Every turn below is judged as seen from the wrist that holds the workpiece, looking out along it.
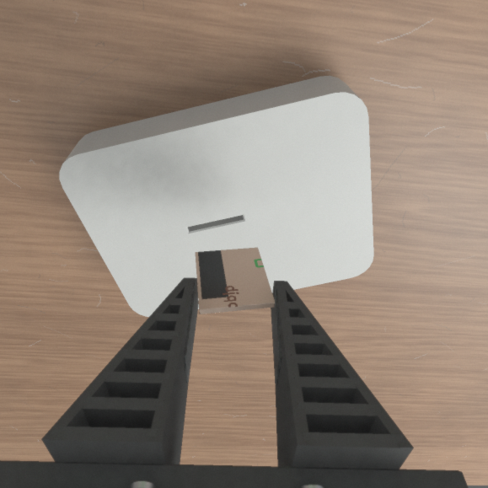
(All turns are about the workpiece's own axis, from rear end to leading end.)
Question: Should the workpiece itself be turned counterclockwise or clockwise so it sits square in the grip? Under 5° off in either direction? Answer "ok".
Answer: ok
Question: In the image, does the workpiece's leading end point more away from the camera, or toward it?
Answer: Away
